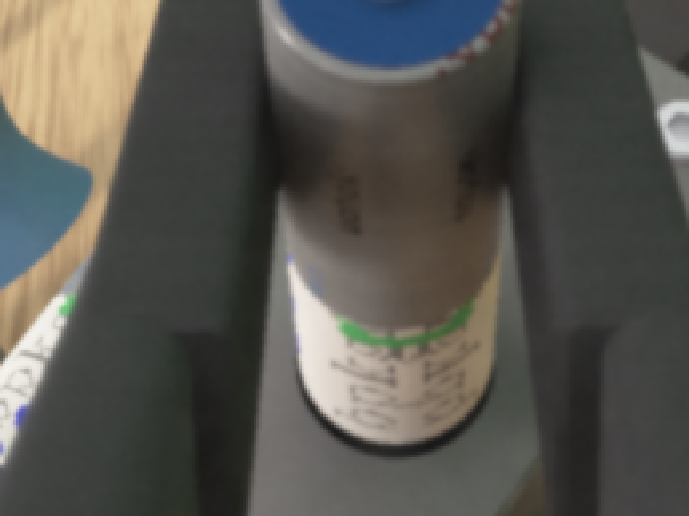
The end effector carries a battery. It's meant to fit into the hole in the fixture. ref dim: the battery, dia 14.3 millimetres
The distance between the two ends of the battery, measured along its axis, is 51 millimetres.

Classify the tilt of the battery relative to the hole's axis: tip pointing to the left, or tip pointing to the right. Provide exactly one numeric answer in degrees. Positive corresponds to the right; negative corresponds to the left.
0
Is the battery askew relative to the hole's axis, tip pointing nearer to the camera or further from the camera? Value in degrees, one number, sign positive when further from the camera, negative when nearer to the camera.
0
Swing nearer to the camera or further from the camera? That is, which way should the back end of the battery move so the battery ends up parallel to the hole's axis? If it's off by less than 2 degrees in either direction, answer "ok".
ok
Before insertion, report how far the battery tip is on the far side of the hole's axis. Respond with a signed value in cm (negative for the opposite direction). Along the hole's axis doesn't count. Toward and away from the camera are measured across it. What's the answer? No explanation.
-0.01
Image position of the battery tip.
(395, 349)
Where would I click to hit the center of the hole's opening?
(395, 357)
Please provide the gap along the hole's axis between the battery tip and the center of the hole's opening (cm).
0.19 cm
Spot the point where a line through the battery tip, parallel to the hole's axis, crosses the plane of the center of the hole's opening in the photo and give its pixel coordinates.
(395, 359)
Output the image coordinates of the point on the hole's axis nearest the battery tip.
(395, 347)
